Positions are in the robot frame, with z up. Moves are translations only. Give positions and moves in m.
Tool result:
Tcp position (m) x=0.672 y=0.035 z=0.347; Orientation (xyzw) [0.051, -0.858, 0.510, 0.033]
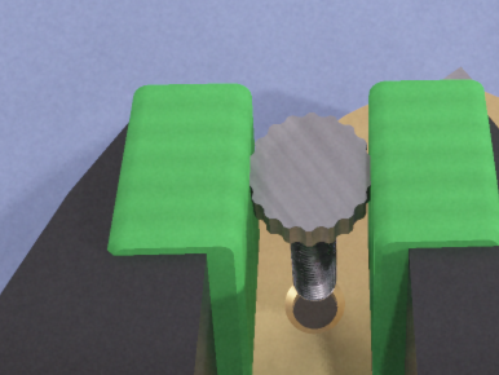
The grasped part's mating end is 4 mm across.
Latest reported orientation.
[0.051, -0.858, 0.510, 0.033]
